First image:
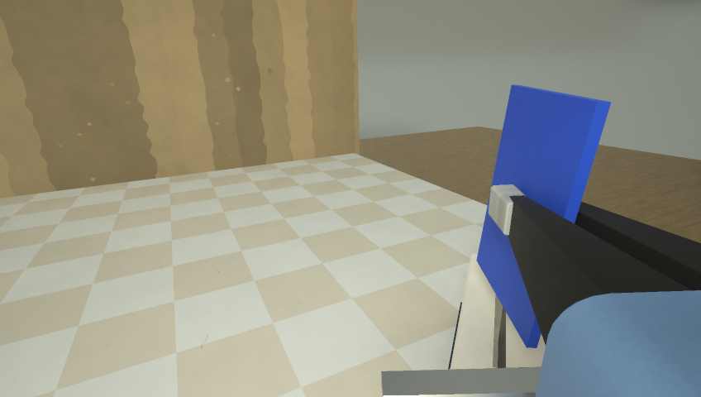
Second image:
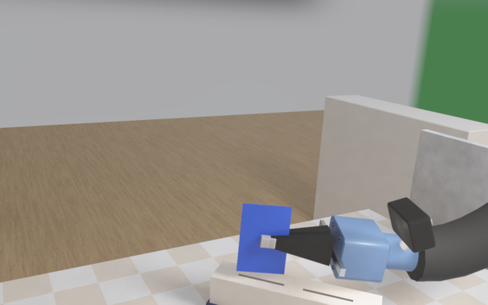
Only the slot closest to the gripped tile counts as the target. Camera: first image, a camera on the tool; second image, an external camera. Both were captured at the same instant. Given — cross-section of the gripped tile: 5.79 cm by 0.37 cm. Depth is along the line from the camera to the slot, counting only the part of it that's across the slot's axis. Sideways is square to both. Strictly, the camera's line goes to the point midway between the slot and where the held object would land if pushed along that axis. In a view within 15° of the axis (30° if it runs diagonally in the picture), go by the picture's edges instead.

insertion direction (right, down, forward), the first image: [0.03, 0.94, 0.33]
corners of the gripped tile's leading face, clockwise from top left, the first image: [476, 260], [483, 261], [536, 348], [526, 348]
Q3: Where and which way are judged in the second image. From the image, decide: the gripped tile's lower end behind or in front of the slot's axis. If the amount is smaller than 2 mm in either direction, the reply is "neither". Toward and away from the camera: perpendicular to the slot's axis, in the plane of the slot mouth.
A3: neither
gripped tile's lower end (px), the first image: [501, 297]
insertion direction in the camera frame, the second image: [-0.05, 0.96, 0.27]
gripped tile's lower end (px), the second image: [260, 272]
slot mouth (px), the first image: [500, 319]
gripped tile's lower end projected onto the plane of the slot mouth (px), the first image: [498, 317]
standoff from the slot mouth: 10.5 mm
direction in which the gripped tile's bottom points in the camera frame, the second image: [-0.09, 0.98, 0.20]
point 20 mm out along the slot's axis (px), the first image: [505, 279]
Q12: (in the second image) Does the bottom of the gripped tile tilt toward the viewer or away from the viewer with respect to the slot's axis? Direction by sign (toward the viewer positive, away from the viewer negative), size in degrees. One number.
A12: 4.2
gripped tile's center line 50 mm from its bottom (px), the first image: [527, 186]
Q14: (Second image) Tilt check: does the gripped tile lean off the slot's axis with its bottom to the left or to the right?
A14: left
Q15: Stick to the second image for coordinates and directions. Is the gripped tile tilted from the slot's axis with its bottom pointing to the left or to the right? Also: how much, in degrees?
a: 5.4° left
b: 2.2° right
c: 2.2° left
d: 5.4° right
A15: c
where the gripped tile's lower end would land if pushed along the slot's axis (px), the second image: [259, 279]
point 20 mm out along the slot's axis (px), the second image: [261, 265]
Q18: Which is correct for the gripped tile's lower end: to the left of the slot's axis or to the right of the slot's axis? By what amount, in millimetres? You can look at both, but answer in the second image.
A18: left, 1.2 mm
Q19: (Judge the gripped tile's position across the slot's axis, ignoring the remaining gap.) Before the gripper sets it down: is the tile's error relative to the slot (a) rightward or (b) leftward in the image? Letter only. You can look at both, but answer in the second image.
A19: b
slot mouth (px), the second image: [260, 279]
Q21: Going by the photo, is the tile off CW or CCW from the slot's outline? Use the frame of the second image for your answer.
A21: It's off 20.8° CCW.
